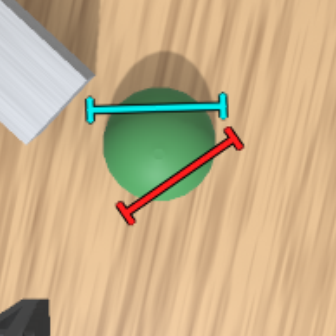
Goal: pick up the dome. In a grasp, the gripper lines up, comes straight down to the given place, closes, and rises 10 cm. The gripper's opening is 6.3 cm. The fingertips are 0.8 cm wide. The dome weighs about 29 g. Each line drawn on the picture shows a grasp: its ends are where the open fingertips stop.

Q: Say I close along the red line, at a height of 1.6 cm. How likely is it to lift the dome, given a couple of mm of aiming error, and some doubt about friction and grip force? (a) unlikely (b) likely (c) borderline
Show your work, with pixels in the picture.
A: Open fingertips: [125, 213] and [233, 138]
Way in: clear.
The fingers overlap it by 0.9 cm from their tips.
They meet a corner or a slope.
That's too steep for friction to hold.
Answer: a
